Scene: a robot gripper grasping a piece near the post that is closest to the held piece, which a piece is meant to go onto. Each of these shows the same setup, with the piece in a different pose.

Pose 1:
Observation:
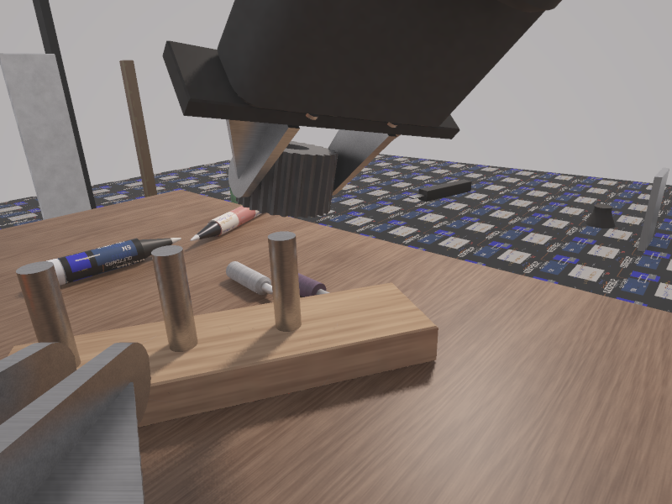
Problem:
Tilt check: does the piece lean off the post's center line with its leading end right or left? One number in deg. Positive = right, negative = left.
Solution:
-10
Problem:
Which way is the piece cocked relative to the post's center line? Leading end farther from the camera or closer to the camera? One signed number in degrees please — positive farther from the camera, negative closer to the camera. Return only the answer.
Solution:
-1
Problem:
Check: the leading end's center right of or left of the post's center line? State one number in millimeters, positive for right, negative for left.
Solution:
2
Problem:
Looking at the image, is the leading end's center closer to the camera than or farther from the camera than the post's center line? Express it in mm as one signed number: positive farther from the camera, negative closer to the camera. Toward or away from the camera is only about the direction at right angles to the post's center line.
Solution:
-2
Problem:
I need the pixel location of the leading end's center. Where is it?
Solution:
[283, 204]
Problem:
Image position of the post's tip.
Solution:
[281, 235]
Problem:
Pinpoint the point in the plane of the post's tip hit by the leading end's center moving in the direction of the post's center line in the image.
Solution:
[286, 236]

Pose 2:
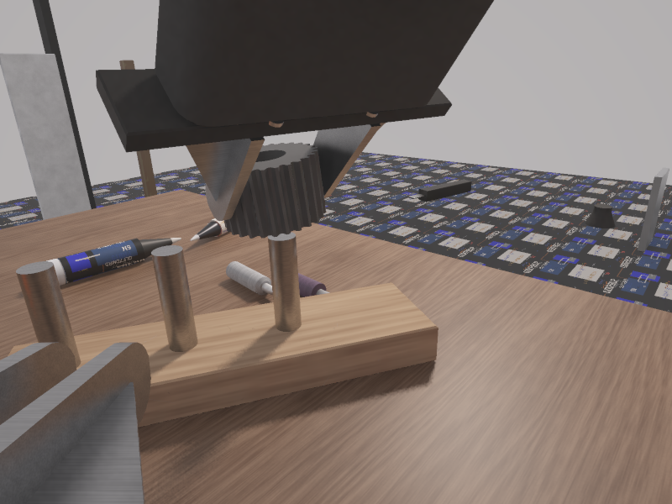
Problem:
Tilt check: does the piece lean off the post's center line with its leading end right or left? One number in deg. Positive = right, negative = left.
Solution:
6
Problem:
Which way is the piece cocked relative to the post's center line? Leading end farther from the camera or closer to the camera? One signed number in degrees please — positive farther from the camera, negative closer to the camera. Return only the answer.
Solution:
4
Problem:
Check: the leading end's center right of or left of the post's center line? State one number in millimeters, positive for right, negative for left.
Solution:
-2
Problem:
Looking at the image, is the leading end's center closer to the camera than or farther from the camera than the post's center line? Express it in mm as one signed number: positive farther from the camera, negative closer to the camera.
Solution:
-16
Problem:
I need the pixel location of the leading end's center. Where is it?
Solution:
[276, 216]
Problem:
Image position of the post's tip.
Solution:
[281, 235]
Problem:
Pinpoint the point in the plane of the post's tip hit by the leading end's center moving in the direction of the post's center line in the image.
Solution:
[278, 249]

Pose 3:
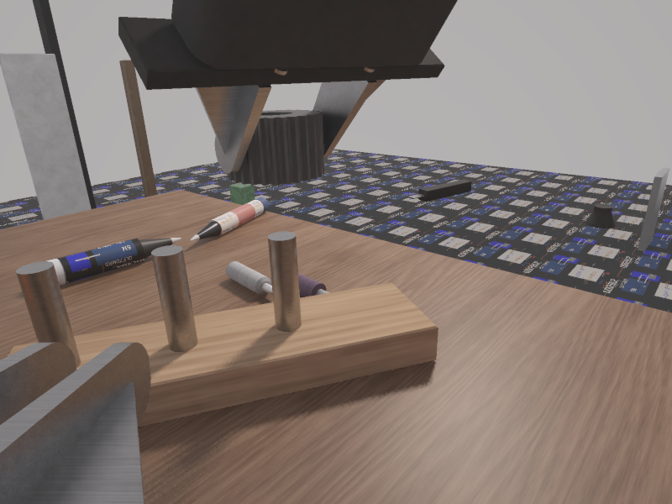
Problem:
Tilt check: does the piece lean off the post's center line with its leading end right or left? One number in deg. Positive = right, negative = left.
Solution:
0
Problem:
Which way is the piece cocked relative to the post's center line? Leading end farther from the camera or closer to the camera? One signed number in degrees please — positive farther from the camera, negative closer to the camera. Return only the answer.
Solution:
0
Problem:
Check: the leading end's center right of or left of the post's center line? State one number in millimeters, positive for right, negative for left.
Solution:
0
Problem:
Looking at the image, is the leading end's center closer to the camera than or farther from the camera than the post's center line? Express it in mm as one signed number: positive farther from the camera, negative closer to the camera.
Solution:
0
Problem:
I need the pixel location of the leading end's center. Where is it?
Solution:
[277, 174]
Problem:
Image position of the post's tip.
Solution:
[281, 235]
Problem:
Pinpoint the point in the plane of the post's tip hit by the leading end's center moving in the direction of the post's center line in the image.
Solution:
[281, 235]

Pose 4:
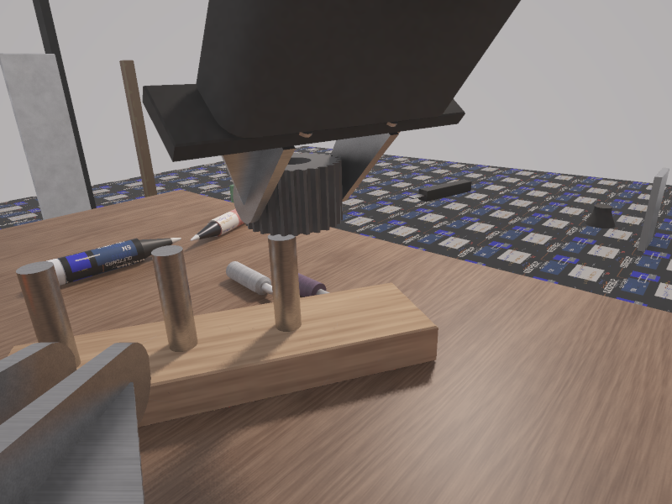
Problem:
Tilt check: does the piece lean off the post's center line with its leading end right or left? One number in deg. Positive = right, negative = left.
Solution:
0
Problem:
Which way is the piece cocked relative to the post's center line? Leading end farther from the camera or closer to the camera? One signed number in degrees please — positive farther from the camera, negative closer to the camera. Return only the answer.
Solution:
0
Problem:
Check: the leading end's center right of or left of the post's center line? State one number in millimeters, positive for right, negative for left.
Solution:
6
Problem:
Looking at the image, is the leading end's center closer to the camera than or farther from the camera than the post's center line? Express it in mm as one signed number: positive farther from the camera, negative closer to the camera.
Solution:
-9
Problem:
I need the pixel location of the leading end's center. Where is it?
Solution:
[294, 220]
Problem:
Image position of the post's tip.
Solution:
[281, 235]
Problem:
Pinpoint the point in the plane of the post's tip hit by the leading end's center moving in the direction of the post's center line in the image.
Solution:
[296, 242]

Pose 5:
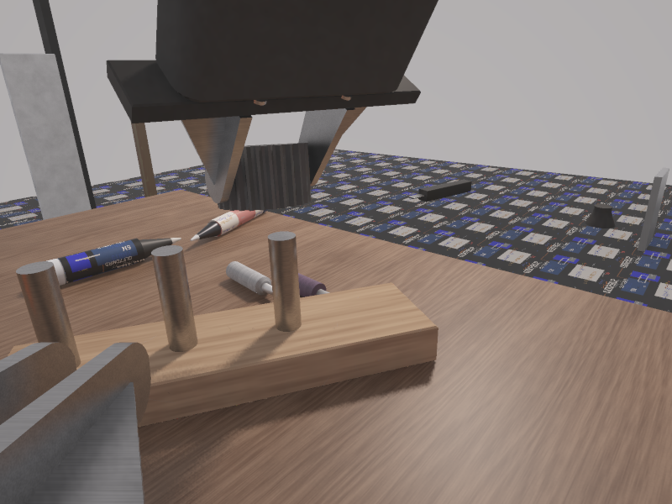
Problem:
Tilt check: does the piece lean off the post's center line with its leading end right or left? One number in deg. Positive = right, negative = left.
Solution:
0
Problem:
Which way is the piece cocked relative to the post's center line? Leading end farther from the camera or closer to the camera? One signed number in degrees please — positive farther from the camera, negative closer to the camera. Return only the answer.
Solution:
-7
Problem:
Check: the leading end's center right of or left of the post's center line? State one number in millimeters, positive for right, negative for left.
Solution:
-6
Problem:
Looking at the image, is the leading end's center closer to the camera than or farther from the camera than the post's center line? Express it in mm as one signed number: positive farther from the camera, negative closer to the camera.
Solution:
2
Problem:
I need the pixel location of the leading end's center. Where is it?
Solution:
[265, 203]
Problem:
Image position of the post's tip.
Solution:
[281, 235]
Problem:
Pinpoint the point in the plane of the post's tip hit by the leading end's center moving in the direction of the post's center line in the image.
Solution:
[268, 235]

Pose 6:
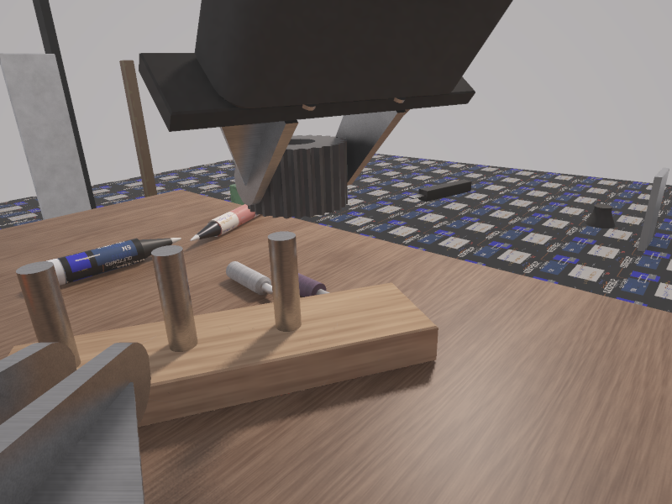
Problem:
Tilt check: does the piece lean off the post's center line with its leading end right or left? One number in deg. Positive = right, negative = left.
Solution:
0
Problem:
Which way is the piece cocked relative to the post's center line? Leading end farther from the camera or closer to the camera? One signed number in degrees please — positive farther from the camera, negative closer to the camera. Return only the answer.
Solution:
0
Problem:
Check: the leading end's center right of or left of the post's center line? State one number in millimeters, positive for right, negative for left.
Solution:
7
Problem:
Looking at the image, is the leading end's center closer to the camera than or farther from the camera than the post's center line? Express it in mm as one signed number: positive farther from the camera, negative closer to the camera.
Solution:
-12
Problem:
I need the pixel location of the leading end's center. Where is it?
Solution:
[298, 203]
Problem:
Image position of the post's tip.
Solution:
[281, 235]
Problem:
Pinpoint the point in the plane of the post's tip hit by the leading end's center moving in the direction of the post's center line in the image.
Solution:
[300, 244]

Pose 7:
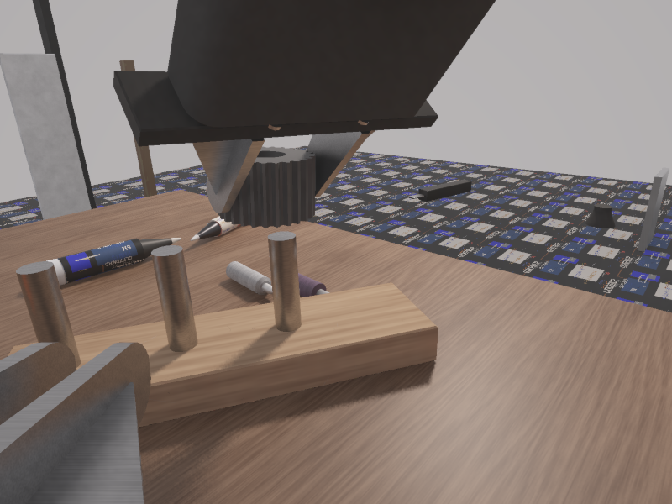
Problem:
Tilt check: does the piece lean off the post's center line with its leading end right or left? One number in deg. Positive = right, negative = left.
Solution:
-3
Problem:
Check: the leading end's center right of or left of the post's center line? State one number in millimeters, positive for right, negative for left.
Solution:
-5
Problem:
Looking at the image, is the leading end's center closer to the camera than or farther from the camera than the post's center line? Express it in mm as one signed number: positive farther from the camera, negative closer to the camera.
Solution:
-4
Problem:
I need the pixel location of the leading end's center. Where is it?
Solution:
[267, 212]
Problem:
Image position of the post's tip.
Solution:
[281, 235]
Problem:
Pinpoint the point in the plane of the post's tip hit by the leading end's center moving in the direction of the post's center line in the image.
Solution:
[269, 240]

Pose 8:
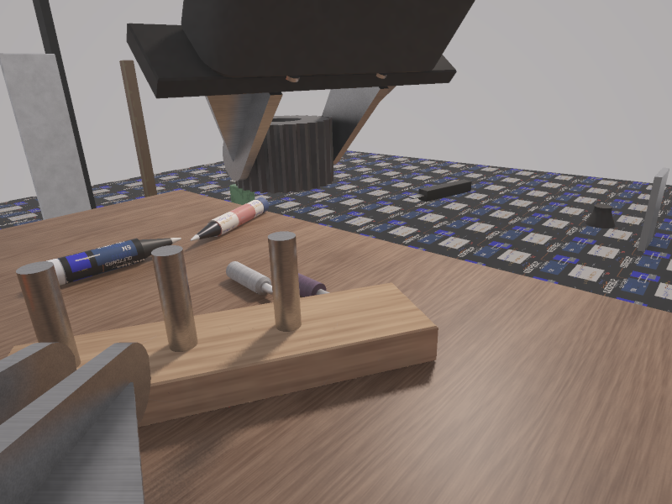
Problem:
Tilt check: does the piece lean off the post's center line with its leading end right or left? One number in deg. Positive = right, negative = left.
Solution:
0
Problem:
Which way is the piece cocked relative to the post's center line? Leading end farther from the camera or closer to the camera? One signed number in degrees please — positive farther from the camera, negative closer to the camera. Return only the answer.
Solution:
0
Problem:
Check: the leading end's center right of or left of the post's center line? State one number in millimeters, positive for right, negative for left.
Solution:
3
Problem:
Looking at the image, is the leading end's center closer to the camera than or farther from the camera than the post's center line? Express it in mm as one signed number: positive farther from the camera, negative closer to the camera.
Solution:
-5
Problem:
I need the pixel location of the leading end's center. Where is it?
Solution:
[285, 181]
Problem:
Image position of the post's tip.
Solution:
[281, 235]
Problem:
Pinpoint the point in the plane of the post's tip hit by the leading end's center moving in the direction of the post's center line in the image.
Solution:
[289, 239]
